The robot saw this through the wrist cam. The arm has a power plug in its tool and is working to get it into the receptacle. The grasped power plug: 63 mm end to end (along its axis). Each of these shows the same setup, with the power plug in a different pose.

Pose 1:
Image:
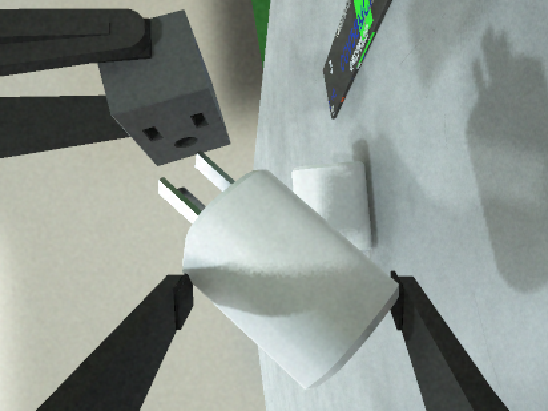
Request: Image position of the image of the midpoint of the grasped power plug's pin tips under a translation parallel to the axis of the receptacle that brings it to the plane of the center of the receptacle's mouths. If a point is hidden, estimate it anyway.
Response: [166, 139]

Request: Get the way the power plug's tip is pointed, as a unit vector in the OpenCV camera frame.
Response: [-0.75, -0.65, 0.13]

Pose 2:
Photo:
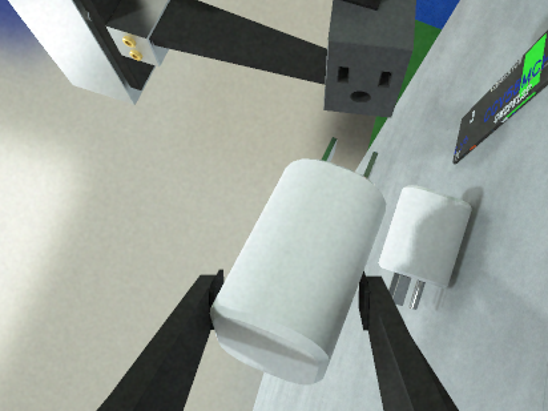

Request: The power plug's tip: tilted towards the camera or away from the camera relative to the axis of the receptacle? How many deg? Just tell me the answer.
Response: 14° away

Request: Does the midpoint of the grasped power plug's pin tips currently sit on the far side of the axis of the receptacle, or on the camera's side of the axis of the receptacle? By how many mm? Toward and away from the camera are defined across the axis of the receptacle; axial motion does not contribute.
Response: 4 mm to the far side

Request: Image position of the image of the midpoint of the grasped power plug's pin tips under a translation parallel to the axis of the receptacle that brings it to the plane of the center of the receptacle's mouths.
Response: [358, 94]

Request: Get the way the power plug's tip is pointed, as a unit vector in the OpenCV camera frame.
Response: [0.35, -0.77, 0.53]

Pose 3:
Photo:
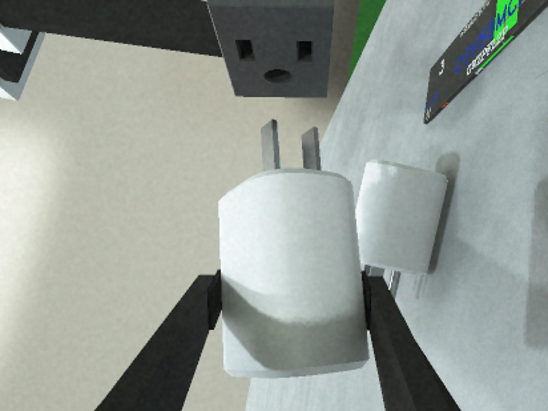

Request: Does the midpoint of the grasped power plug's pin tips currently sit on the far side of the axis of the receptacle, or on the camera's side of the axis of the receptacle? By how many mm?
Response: 30 mm to the far side

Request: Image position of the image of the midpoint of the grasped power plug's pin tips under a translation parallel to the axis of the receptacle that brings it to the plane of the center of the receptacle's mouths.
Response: [280, 118]

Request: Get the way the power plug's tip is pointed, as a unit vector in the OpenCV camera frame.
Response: [-0.08, -0.97, 0.24]

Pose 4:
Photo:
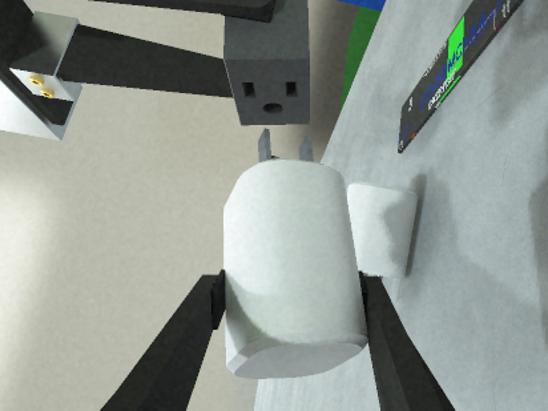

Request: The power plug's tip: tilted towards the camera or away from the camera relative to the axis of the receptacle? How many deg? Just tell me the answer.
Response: 10° away

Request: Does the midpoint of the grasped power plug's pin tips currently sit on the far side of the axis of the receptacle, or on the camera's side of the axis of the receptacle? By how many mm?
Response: 0 mm

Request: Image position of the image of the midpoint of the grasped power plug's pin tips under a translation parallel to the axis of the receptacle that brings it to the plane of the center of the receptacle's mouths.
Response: [278, 98]

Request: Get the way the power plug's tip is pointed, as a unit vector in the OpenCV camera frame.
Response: [-0.11, -0.87, 0.48]
